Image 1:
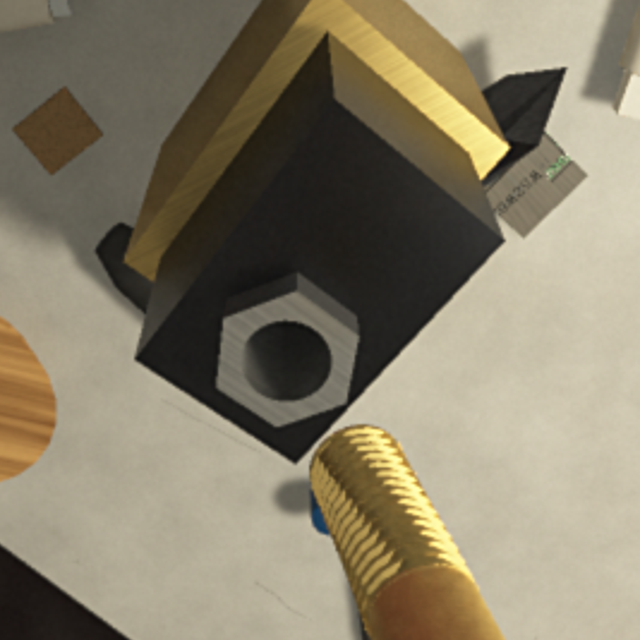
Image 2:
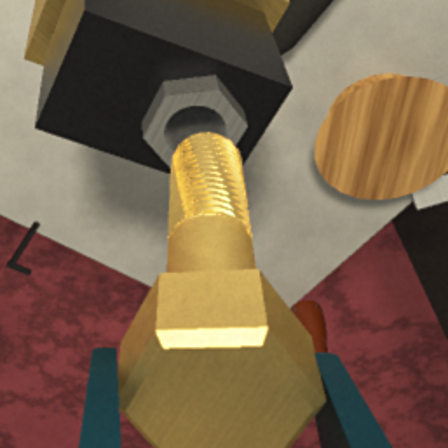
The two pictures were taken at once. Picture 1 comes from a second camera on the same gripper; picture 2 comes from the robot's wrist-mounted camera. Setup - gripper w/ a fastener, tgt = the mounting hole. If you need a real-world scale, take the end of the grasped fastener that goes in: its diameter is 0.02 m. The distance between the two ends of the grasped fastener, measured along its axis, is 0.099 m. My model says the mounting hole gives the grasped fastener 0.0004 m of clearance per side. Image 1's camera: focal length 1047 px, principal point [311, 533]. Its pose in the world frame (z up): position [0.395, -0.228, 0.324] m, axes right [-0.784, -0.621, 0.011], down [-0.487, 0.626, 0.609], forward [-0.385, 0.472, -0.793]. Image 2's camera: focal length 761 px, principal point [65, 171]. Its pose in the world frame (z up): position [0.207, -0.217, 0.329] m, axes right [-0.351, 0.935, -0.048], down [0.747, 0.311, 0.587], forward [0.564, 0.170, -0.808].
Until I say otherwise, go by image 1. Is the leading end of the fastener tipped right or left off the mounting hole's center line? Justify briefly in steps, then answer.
Leading end at [355, 465]
50 mm back along its center line: [428, 622]
If it were straight, that would be at [369, 636]
The difference has a component of 59.4 px right
At about 6.15 px/mm, that's 59.4 / 6.15 = 9.7 mm
Its rear end leans asin(9.7 / 50) = 11° that way, so its leading end points left
Answer: Left
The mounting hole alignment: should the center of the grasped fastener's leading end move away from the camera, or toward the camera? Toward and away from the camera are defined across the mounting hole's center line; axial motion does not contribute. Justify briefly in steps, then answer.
Image 1: leading end at [355, 465], mounting hole at [286, 362]
Image 2: leading end at [206, 162], mounting hole at [194, 131]
Let g be the gap along the axis, d the offset away from image 1's camera, and s the offset to the right in image 1
s ≈ 13.9 mm
In image 1 it looks 20.2 mm out along the axis: 0.47 g + 0.88 d - 0.05 s = 20.2
In image 2 it looks 9.2 mm out along the axis: 0.55 g - 0.09 d - 0.83 s = 9.2
Solving: g = 38.2 mm, d = 3.3 mm
Answer: Toward
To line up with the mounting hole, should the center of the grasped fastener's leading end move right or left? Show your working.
Leading end at [355, 465], mounting hole at [286, 362]
Gap along the axis ≈ 38.1 mm
Pushed straight in, it lands at [347, 372]
Its miss has a component of 61.0 px right
Scale that way ≈ 4.37 px/mm
Offset = 61.0 / 4.37 = 14.0 mm
Answer: Left
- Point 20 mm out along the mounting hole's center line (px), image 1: [285, 407]
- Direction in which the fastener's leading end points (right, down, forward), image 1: [-0.20, -0.56, 0.80]
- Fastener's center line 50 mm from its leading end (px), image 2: [210, 255]
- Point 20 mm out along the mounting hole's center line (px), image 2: [200, 166]
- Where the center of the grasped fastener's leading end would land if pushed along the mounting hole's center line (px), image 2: [194, 95]
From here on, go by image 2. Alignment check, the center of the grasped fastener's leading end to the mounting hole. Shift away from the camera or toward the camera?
Away
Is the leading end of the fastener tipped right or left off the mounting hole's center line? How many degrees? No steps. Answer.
Right, 3°
